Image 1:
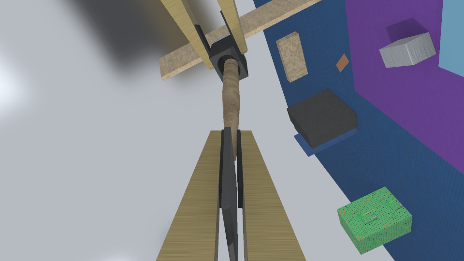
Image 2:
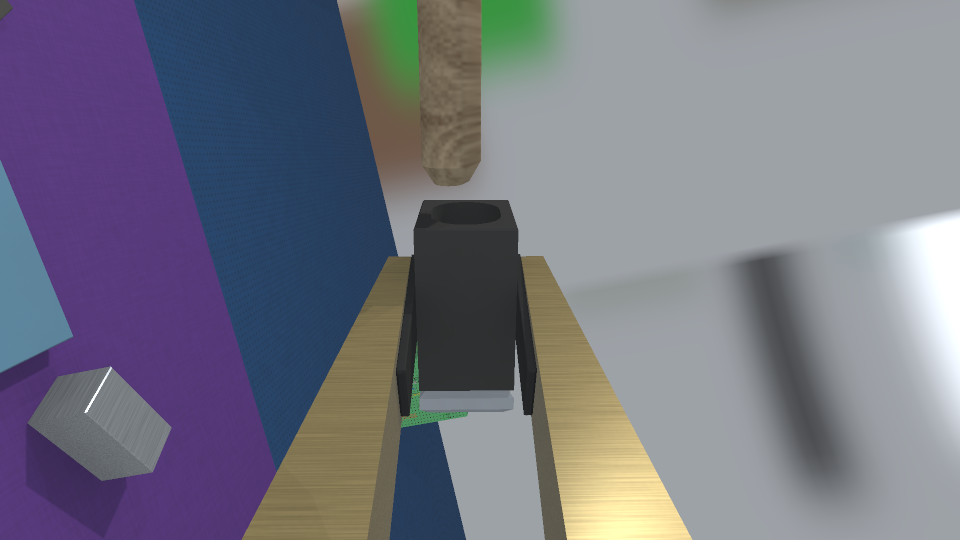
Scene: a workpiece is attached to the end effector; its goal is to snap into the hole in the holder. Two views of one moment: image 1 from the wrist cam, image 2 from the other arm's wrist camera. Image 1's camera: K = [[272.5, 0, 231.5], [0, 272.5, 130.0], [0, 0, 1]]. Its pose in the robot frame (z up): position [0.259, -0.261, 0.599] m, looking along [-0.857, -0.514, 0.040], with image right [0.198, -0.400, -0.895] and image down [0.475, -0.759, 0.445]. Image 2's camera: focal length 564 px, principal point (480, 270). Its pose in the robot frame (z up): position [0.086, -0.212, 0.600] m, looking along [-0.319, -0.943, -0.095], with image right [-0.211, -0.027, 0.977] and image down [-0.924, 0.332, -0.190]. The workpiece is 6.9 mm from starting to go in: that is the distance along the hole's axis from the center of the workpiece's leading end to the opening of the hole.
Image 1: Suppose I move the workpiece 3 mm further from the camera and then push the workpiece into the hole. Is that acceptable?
Not yet. Roll the workpiece 22° anticlockwise, as seen from its rear end. Then make that move, and slide it straight in.
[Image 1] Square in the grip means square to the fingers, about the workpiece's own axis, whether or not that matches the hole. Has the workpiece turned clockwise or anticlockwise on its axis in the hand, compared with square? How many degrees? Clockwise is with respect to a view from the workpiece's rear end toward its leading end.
Anticlockwise, 5°
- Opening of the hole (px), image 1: (229, 67)
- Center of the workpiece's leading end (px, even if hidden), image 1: (231, 67)
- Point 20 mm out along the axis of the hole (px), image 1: (228, 78)
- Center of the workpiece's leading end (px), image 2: (452, 182)
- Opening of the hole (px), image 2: (465, 212)
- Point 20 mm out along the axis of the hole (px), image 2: (465, 116)
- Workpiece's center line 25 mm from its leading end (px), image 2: (450, 53)
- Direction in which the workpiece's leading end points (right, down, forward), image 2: [0.00, 0.94, 0.33]
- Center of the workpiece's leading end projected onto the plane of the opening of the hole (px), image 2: (452, 214)
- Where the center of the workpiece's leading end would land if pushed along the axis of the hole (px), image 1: (231, 63)
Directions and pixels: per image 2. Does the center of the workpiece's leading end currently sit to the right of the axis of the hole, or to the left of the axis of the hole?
Left
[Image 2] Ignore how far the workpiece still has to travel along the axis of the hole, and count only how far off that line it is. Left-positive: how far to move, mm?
-3 mm
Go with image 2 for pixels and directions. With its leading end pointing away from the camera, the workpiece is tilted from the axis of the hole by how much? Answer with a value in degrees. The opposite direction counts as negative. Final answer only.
0
